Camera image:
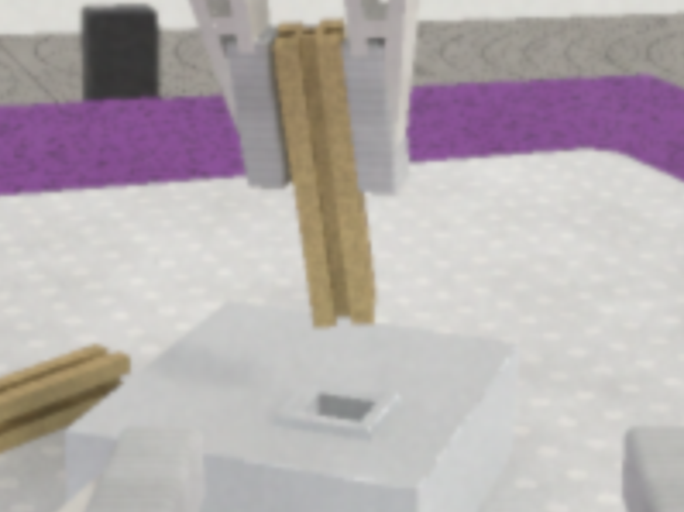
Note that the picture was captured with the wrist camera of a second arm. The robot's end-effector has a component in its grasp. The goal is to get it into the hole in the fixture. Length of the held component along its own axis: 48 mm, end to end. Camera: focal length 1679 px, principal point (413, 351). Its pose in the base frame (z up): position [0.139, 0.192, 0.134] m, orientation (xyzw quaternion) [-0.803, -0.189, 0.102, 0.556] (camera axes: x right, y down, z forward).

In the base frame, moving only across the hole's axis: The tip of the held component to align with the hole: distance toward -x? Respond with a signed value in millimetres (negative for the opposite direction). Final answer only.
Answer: 0
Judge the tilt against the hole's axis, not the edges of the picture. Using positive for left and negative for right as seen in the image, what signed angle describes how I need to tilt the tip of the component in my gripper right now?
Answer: 8°
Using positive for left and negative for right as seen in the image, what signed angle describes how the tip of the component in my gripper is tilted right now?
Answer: -8°
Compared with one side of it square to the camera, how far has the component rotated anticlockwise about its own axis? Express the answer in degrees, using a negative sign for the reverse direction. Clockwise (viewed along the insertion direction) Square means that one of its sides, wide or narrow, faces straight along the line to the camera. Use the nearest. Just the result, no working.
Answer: -6
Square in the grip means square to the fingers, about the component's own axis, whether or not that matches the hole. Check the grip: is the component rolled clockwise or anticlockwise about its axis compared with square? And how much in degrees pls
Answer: 16° anticlockwise
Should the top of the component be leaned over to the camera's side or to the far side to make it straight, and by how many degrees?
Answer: To the far side, 10 degrees.
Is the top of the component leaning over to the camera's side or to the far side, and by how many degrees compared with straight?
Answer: To the camera's side, 10 degrees.
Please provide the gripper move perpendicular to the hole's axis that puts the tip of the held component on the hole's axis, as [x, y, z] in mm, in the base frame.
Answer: [0.2, -2.0, 0.0]
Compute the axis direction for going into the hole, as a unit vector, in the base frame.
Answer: [0.00, 0.00, -1.00]
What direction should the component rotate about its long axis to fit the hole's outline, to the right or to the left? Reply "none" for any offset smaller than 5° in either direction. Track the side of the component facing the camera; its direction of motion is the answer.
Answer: Left
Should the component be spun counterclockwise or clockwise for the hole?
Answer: Clockwise
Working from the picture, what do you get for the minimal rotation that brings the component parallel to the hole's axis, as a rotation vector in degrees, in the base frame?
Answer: [-12, 3, 0]
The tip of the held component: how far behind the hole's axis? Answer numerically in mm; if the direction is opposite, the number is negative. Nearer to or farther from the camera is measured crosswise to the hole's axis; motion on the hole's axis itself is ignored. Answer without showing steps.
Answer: +2
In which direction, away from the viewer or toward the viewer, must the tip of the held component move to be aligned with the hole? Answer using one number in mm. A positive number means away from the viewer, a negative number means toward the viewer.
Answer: -2
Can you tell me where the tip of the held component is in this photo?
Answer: (345, 310)
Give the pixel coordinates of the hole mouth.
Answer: (338, 402)
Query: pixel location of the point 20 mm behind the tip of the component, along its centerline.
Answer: (331, 201)
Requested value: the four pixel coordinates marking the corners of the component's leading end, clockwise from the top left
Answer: (317, 298), (376, 293), (374, 324), (313, 328)
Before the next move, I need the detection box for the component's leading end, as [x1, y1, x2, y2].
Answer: [313, 293, 376, 328]
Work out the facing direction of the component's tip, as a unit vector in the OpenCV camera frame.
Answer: [0.09, 0.85, 0.52]
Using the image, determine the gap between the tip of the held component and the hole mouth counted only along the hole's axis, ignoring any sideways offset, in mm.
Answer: 16
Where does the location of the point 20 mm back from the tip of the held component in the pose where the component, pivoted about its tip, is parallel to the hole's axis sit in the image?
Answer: (349, 193)
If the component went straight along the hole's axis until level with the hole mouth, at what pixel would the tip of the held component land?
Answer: (342, 398)
